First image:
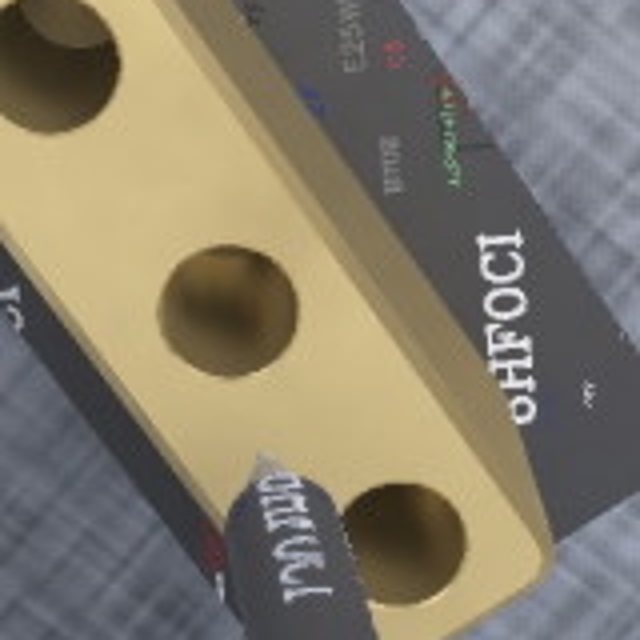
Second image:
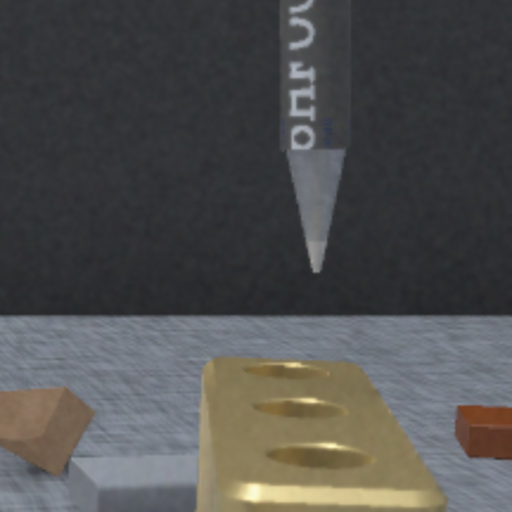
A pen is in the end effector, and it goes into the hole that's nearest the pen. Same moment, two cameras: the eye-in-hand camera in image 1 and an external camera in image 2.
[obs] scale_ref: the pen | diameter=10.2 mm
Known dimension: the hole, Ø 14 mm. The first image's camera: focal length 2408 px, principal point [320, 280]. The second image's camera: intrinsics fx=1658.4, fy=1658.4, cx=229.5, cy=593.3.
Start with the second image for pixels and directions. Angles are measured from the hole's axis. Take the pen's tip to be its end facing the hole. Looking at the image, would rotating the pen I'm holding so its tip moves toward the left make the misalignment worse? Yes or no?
No
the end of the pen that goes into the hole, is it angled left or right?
right
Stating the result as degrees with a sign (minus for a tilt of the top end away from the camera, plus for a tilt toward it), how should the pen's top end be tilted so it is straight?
+3°
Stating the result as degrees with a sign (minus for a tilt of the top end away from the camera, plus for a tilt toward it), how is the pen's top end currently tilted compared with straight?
-3°
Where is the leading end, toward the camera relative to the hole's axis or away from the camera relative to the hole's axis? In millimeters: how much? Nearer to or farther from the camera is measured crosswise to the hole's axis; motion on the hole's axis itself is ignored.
away, 9 mm
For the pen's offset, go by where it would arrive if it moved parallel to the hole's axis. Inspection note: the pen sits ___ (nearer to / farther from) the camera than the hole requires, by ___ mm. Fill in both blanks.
Farther from, 9 mm
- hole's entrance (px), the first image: [229, 313]
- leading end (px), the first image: [264, 456]
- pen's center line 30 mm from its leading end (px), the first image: [297, 585]
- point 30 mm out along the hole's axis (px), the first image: [227, 413]
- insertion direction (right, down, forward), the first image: [-0.03, -0.28, 0.96]
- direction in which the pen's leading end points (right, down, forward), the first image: [-0.11, -0.29, 0.95]
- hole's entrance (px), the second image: [300, 408]
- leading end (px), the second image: [316, 271]
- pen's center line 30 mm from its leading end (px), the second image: [315, 62]
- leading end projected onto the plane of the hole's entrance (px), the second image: [308, 397]
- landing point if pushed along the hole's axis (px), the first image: [262, 390]
